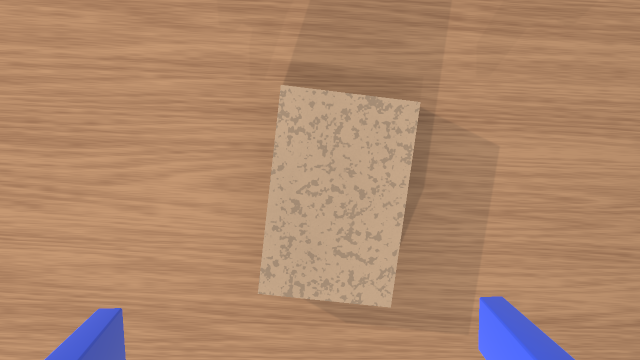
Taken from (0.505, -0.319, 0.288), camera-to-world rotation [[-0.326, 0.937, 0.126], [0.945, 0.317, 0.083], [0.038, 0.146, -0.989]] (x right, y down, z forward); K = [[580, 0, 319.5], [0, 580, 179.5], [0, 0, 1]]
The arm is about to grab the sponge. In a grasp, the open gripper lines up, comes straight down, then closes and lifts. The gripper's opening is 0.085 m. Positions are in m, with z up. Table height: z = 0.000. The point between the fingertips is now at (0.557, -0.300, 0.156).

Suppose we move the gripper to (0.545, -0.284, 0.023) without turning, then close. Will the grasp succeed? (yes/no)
yes

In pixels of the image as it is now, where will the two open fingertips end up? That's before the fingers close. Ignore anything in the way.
(251, 205) and (433, 200)

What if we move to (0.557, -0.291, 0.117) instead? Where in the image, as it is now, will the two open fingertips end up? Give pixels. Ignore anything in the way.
(191, 294) and (468, 286)

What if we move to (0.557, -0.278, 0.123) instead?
(230, 313) and (515, 304)
